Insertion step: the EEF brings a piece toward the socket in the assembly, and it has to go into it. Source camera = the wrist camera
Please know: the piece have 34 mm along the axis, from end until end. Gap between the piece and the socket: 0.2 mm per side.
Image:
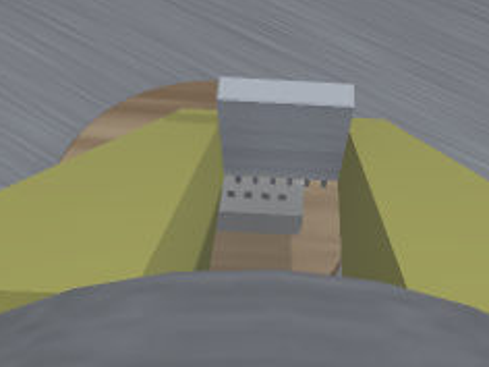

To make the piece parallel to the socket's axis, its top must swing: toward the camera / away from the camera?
away
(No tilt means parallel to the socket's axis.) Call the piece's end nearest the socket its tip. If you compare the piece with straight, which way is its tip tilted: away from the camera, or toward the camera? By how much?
Away from the camera, 9.9 degrees
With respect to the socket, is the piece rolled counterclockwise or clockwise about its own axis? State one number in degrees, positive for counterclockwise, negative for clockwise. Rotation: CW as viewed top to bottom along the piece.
0.0
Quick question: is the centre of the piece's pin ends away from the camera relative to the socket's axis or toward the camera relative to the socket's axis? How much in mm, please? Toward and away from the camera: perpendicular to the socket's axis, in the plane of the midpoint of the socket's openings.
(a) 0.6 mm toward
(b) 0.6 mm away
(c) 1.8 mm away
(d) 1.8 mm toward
c
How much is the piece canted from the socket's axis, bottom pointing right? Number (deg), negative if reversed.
+1.6
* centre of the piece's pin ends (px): [281, 182]
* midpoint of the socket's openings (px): [240, 194]
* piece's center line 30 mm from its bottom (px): [285, 103]
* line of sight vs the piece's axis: 25.7°
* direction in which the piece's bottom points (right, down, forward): [-0.06, 0.53, 0.84]
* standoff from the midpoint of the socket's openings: 2.0 mm
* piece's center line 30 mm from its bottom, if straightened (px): [291, 80]
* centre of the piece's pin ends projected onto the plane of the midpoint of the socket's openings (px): [280, 188]
